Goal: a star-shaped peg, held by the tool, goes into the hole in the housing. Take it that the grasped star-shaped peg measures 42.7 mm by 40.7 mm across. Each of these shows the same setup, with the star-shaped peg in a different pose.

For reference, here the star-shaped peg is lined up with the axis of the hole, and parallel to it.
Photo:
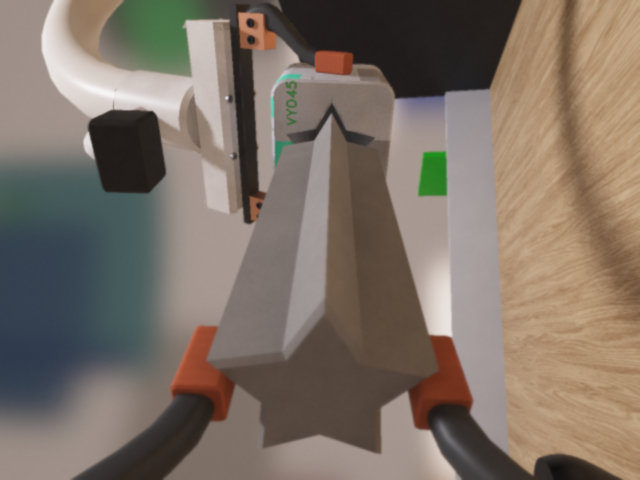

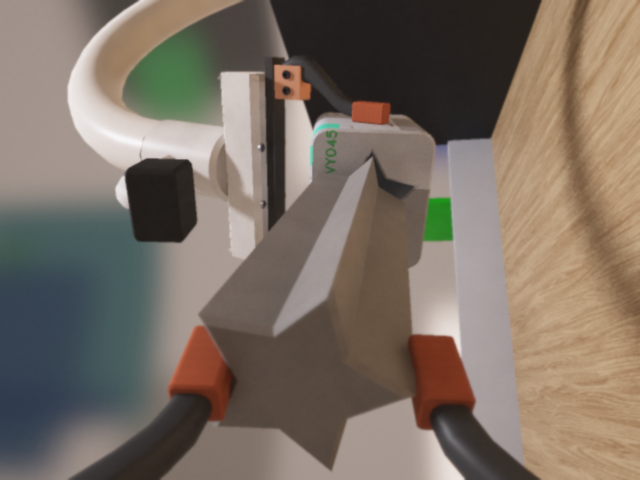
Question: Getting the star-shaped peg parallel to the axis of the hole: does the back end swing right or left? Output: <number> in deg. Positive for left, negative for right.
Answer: -7
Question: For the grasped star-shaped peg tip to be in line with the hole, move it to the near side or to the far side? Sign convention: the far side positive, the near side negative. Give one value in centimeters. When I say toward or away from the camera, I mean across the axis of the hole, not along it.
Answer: 0.18
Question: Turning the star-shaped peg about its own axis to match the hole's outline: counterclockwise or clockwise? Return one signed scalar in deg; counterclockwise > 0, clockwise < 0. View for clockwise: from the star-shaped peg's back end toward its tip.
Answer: 16
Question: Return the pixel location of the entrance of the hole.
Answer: (368, 199)
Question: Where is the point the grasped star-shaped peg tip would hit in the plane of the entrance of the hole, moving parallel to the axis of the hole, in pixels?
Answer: (356, 198)
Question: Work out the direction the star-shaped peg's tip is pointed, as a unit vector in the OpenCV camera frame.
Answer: [0.16, -0.34, 0.92]
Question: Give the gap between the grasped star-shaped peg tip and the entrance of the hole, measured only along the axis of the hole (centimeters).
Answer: 0.30

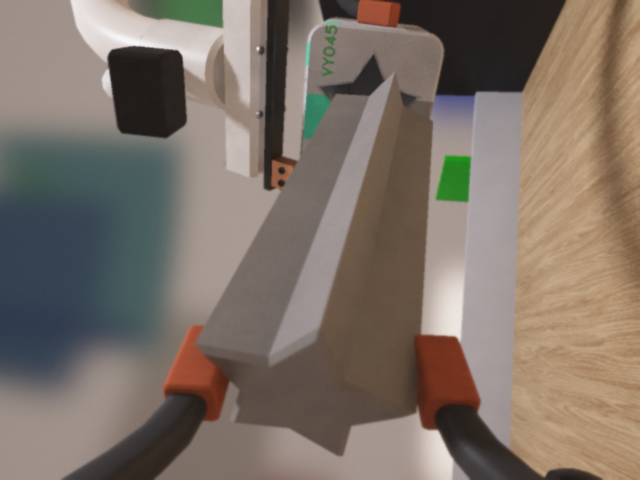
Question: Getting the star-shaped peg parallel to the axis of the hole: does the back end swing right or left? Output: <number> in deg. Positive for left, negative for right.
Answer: -7
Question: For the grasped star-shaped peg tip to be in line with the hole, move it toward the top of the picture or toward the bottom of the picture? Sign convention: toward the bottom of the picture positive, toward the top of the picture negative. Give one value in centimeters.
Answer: -0.27
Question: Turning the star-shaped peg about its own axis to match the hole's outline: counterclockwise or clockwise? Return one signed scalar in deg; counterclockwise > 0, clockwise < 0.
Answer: 7
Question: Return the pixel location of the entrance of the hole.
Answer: (366, 108)
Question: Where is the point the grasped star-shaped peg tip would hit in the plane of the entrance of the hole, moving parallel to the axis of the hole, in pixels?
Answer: (379, 115)
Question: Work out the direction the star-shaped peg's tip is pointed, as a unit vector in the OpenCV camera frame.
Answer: [0.22, -0.61, 0.76]
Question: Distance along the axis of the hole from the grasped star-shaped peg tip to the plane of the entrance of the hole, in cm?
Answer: Hard to tell when looking along the axis: about 0.60 to 2.70 cm. A look from the side would settle it.

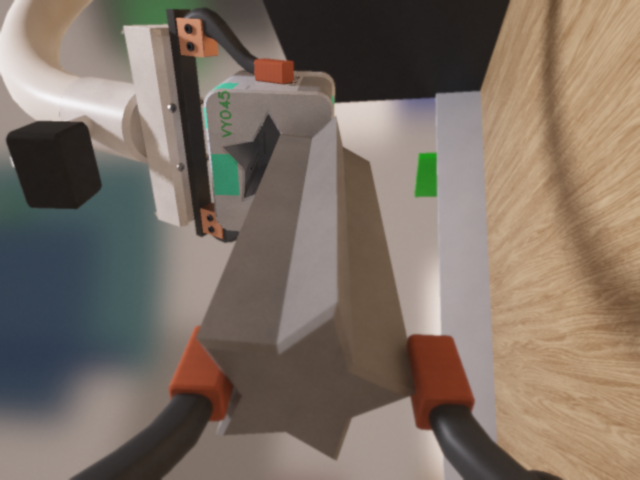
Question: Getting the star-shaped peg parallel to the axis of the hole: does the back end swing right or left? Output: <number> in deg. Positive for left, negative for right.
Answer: 0
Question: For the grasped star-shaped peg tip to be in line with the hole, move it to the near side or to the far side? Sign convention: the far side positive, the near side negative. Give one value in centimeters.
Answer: 0.85
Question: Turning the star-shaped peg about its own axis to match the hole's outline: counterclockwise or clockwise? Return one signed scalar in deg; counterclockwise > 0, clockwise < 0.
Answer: 16
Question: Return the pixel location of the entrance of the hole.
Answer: (269, 163)
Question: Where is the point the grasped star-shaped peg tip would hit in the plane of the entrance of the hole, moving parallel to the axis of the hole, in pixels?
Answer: (321, 160)
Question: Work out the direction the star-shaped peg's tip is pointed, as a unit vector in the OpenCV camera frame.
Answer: [0.03, -0.49, 0.87]
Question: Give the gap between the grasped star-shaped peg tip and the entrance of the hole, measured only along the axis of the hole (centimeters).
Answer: 0.16

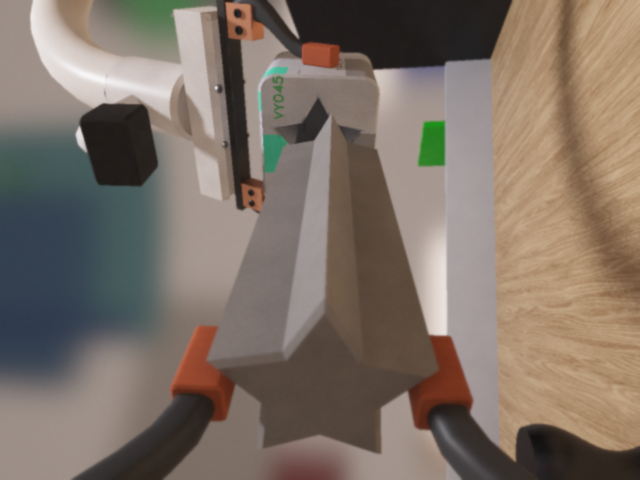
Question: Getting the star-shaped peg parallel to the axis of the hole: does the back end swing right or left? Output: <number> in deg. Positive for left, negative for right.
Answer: 0
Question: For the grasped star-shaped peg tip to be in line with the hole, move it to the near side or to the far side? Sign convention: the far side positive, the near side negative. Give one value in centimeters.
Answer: 0.05
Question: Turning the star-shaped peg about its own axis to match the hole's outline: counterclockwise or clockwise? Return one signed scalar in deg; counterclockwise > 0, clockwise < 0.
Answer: 0
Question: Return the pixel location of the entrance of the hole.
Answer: (317, 143)
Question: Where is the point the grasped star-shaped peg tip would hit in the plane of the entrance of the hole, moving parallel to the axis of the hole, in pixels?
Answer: (330, 143)
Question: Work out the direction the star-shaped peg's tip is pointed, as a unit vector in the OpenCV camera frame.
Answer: [0.03, -0.49, 0.87]
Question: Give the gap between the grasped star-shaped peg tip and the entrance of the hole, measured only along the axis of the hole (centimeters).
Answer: 2.29
